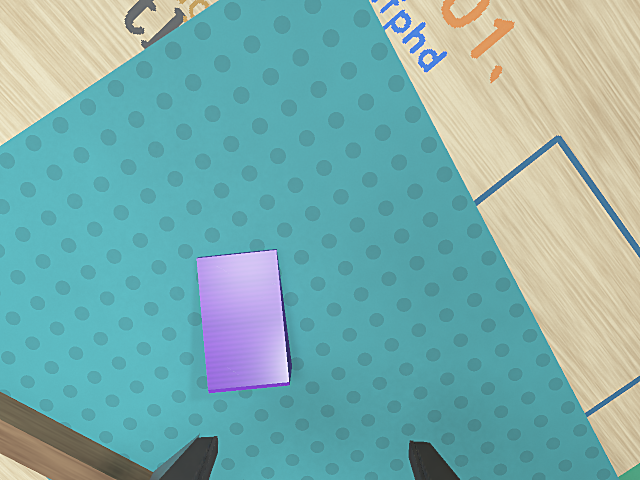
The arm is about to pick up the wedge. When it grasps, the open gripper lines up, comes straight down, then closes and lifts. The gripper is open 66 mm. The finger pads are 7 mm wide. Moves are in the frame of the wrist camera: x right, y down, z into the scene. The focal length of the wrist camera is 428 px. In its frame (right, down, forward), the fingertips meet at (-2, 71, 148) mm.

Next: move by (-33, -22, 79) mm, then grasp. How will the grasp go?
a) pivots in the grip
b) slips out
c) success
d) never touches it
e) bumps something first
c
